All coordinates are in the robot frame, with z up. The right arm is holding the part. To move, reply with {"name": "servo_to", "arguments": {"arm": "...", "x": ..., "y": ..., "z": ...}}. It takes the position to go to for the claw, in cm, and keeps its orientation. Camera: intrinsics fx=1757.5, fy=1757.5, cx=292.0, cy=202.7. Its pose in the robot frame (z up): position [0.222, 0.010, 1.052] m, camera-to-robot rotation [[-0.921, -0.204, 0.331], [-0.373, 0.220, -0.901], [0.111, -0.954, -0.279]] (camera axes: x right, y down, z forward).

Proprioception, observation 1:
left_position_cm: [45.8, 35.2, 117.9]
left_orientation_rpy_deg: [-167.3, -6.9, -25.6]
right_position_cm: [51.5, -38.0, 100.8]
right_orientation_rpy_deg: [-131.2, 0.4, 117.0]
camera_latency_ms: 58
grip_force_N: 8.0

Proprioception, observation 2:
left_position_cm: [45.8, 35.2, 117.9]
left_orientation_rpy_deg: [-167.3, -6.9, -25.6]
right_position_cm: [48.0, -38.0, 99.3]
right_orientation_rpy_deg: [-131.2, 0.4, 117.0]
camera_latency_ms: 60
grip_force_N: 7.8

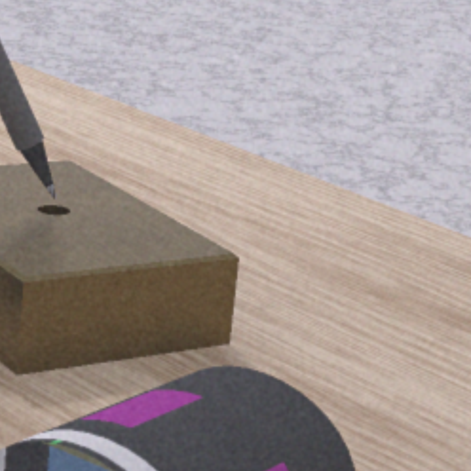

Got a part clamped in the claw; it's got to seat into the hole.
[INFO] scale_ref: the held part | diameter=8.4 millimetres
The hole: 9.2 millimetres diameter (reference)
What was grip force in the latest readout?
7.8 N
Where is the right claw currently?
[48.0, -38.0, 99.3]
